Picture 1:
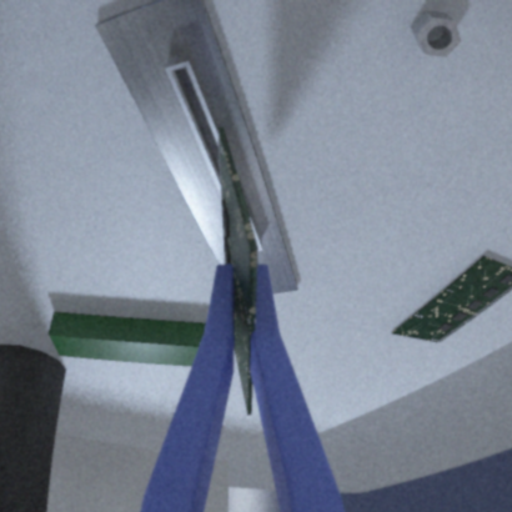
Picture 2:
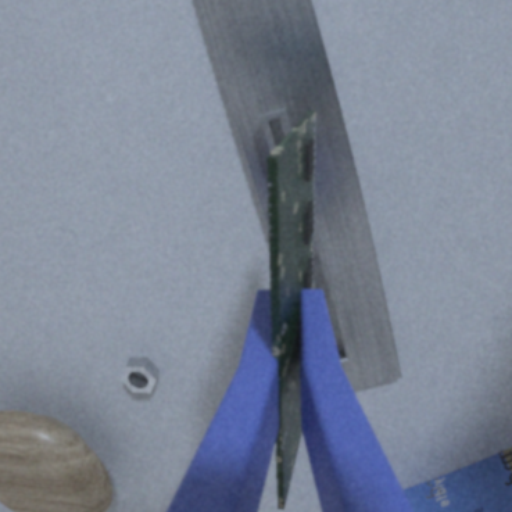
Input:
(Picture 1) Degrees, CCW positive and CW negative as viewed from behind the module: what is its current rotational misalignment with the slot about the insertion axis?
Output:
-16°
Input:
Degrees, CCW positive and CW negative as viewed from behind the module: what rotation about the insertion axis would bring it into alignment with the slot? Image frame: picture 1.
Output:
16°
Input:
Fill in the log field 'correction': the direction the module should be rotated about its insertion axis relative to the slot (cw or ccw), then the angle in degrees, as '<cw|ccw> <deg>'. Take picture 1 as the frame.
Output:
ccw 16
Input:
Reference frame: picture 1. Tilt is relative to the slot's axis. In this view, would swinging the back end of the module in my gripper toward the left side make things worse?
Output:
No
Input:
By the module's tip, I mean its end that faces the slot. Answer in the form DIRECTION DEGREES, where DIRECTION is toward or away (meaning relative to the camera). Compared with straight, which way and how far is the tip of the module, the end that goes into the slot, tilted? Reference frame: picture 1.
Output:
away 4
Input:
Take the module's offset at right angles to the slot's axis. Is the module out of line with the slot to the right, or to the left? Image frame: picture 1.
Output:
right
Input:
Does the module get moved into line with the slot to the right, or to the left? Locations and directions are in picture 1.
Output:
left
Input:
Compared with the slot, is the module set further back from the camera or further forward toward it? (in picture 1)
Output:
Further back
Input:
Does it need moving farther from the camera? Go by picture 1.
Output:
No.
